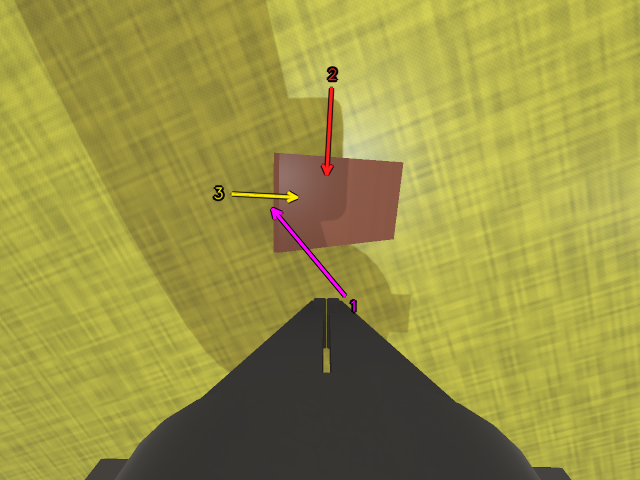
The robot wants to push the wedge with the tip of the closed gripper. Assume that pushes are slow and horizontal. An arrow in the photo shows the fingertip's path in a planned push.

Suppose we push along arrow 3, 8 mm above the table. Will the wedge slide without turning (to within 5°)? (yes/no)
yes

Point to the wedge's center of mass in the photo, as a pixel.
(326, 200)
